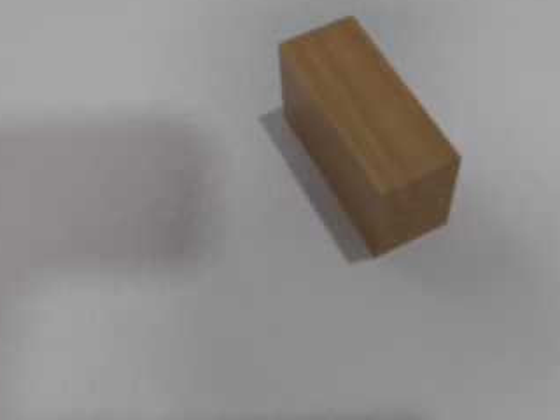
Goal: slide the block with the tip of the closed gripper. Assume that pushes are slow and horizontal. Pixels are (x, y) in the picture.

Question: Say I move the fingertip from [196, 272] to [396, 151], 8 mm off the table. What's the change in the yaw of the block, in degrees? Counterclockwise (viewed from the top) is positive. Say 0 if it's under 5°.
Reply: 28
